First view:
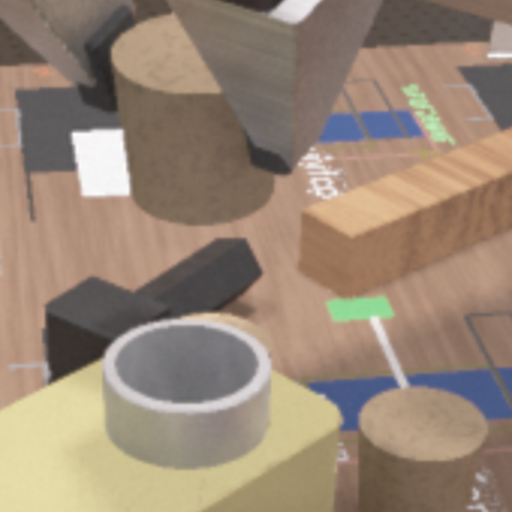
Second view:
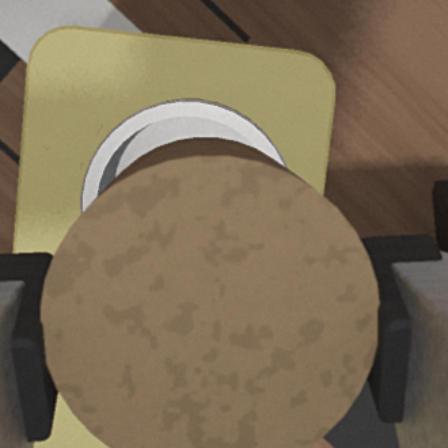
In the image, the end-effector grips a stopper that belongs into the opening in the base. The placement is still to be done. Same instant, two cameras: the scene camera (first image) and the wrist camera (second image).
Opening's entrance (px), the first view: (186, 362)
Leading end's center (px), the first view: (201, 185)
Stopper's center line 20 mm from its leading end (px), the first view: (200, 74)
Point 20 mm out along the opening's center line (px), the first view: (187, 267)
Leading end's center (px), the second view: (205, 250)
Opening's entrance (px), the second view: (187, 208)
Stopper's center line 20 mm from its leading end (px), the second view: (210, 309)
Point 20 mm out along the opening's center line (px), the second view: (182, 228)
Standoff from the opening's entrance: 36.6 mm
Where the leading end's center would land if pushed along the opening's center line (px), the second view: (208, 207)
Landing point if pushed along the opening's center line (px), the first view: (199, 368)
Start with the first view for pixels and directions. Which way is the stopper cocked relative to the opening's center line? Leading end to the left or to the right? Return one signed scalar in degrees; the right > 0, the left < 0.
1
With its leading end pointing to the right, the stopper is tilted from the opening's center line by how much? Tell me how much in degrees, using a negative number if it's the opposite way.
1
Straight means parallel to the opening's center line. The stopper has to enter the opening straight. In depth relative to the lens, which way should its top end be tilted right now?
Away from the lens
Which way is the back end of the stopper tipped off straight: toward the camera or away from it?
The back end is tipped toward the camera.
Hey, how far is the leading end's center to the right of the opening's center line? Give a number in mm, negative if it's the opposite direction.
2.5
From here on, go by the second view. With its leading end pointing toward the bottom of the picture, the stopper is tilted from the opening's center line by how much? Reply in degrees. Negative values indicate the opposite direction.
-5
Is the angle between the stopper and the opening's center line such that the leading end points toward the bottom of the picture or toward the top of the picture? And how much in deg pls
Up, 5 deg
